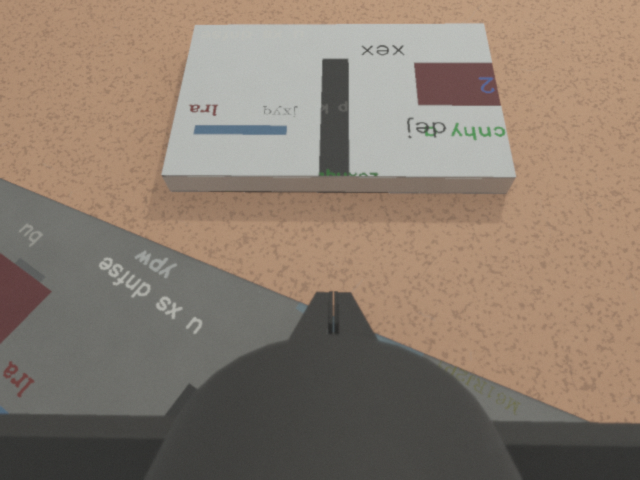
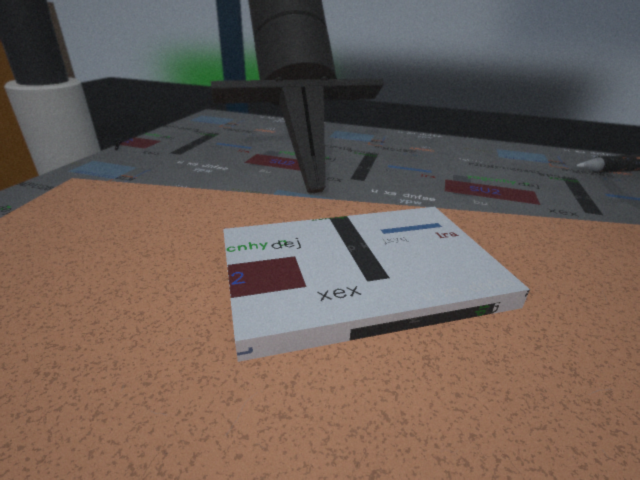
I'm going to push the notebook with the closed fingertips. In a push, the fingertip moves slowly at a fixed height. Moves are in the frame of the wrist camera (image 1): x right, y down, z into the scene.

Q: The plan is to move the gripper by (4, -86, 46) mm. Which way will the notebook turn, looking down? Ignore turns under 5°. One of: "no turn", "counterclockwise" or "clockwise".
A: no turn
